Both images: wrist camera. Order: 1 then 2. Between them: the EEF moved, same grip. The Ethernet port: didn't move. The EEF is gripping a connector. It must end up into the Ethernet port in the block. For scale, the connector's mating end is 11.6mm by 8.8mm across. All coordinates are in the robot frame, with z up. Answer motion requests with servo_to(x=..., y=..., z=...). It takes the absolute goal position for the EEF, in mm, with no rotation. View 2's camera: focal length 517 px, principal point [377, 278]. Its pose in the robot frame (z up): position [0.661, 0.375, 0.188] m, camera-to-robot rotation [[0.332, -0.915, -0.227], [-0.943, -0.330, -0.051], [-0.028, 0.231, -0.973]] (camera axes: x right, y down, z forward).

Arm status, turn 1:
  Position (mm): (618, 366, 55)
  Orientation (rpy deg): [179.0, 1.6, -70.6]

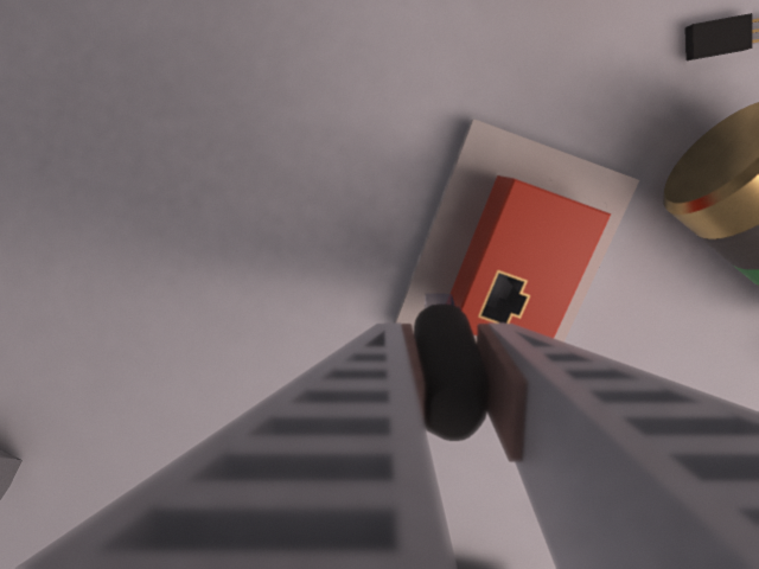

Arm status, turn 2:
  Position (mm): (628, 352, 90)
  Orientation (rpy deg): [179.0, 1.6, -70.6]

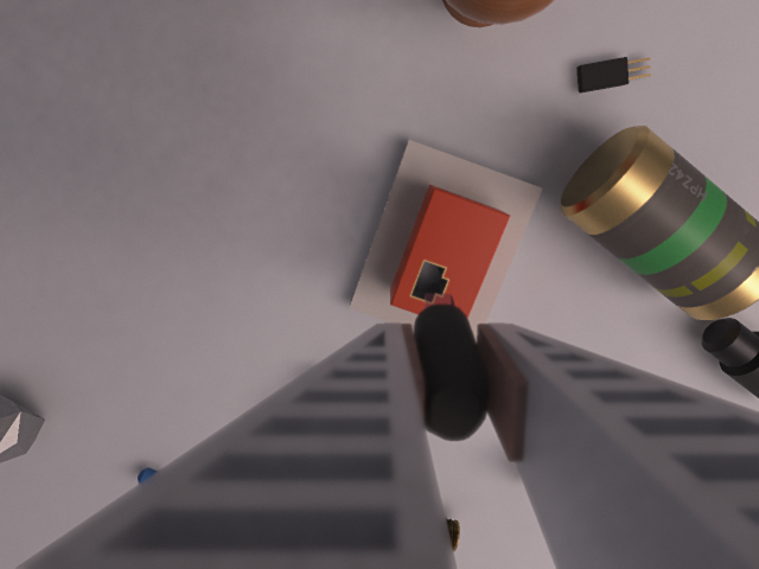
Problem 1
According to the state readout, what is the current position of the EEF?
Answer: (628, 352, 90)
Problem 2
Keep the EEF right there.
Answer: servo_to(x=628, y=352, z=90)
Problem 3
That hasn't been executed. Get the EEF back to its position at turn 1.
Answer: servo_to(x=618, y=366, z=55)
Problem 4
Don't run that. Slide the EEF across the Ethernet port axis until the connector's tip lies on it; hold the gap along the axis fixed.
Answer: servo_to(x=628, y=352, z=90)
